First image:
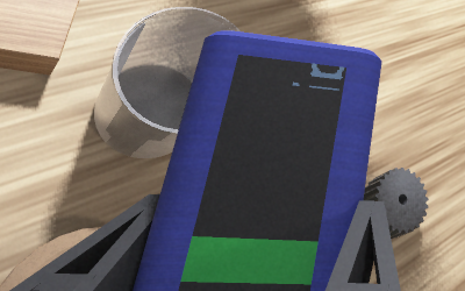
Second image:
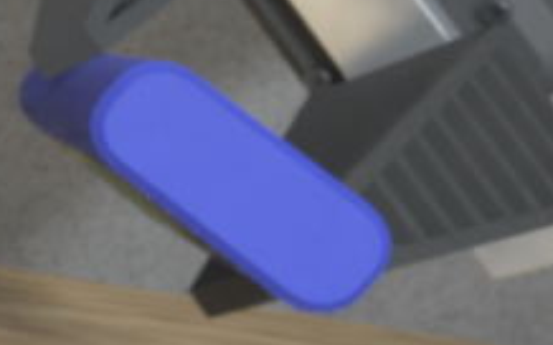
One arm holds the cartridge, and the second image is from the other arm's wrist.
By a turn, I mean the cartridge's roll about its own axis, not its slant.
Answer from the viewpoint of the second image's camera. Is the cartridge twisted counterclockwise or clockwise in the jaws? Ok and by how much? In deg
19 degrees counterclockwise
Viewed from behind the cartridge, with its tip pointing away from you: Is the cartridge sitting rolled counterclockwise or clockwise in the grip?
Clockwise
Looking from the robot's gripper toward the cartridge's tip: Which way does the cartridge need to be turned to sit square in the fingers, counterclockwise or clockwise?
Counterclockwise
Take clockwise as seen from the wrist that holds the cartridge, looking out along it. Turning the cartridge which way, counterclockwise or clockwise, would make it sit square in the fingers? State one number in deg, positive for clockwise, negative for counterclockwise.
-19
